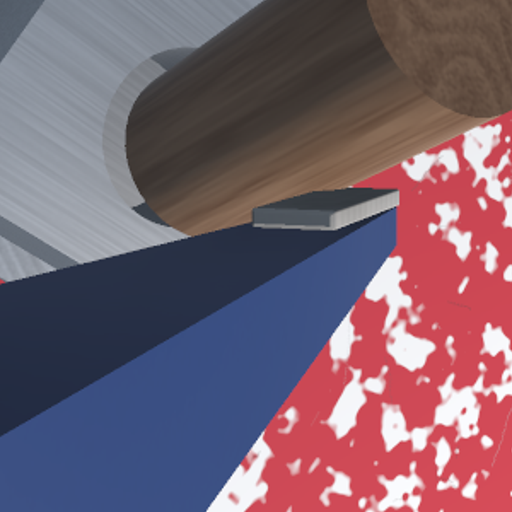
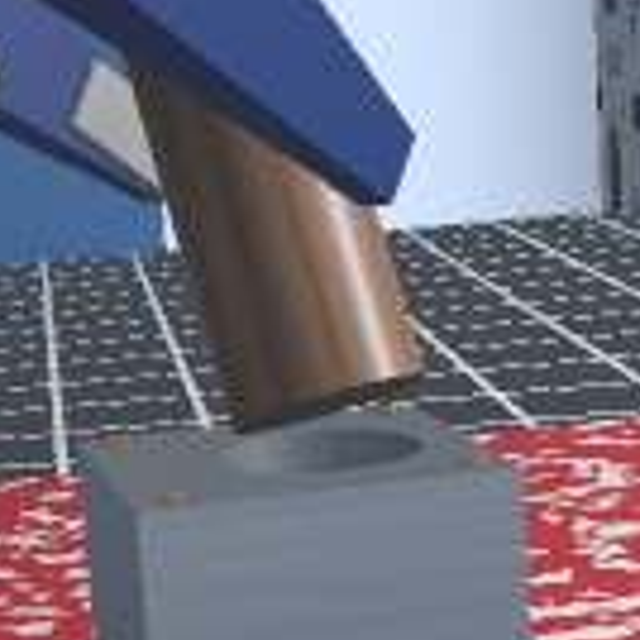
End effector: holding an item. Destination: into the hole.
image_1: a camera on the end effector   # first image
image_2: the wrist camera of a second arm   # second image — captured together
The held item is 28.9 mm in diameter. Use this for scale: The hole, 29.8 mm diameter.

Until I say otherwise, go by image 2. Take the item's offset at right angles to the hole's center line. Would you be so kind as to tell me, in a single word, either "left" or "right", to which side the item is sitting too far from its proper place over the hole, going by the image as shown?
right
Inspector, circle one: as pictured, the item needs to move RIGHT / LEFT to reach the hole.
Left
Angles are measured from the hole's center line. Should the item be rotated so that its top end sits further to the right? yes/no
yes
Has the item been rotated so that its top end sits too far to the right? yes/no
no
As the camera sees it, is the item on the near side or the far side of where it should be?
the near side
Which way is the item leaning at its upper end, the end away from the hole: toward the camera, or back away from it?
Back away from it
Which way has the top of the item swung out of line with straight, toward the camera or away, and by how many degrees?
Away from the camera, 17°
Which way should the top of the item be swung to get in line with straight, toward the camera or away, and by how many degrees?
Toward the camera, 17°
